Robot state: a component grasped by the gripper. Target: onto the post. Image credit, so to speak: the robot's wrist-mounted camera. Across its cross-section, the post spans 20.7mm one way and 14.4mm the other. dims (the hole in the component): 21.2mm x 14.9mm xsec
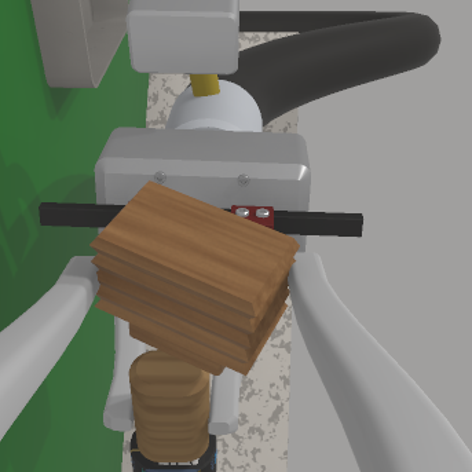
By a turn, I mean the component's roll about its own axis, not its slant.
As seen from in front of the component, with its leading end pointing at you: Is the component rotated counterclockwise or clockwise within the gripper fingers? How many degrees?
counterclockwise, 26°
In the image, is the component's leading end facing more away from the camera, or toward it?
away
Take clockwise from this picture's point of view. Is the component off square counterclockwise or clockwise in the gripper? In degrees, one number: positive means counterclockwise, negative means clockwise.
-26
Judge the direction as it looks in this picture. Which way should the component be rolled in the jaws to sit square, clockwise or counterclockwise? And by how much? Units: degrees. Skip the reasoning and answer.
counterclockwise, 26°
